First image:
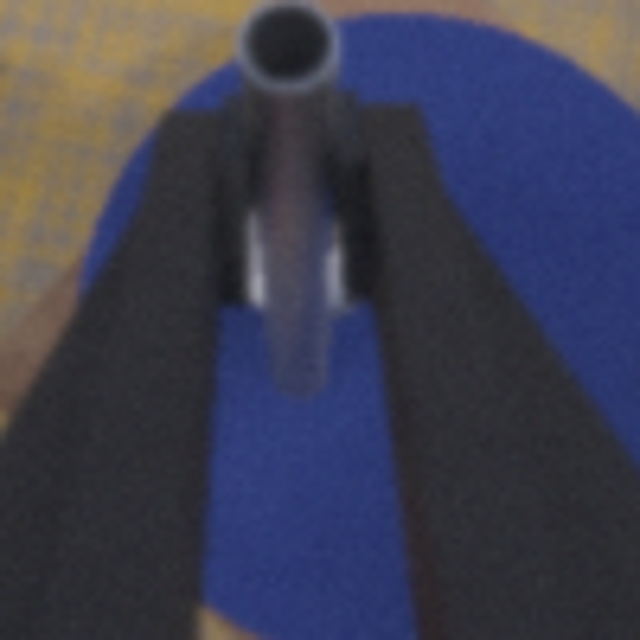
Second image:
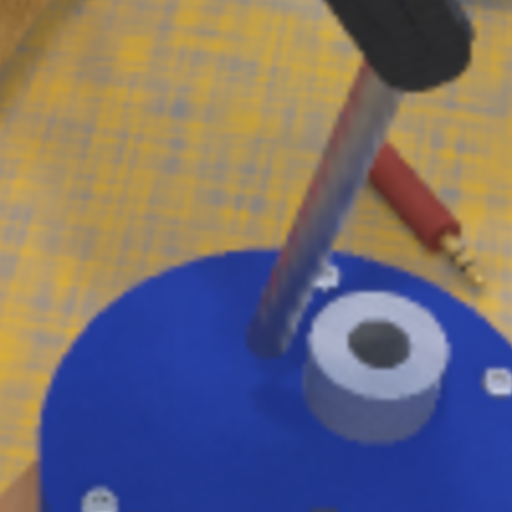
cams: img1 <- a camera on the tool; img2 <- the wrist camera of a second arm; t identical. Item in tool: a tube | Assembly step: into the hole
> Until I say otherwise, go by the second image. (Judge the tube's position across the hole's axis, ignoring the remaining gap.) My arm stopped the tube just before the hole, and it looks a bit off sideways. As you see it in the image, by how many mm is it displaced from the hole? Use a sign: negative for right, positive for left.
+18 mm

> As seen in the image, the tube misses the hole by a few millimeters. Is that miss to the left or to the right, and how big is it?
To the left, 18 mm

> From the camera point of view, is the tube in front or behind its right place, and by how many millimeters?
In front, 5 mm

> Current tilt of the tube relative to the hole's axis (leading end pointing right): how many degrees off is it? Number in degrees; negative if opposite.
-10

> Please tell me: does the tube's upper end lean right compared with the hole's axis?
yes

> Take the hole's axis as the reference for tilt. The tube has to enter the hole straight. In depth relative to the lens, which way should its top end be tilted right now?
Away from the lens

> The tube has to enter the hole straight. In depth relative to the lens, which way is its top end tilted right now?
Toward the lens
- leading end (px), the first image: [298, 372]
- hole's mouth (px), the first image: [299, 226]
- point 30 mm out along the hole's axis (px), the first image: [266, 185]
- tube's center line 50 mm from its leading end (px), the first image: [295, 263]
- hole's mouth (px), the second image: [379, 343]
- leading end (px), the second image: [265, 341]
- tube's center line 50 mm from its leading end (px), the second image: [353, 145]
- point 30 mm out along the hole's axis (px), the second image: [406, 216]
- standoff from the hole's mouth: 1 mm
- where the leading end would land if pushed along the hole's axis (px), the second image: [264, 347]
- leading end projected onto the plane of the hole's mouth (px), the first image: [300, 373]

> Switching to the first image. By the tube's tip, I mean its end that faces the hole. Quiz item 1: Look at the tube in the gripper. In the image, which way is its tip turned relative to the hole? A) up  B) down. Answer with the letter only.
B

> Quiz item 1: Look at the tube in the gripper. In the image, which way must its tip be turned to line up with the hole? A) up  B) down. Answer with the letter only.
A
